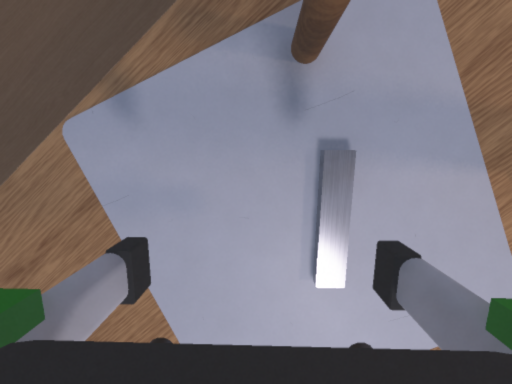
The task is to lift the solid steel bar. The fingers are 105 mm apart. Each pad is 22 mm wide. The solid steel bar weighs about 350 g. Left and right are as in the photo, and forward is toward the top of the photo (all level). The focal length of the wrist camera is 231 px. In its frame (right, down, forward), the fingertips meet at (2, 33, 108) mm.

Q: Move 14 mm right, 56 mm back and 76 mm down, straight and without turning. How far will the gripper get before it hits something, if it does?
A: All the way
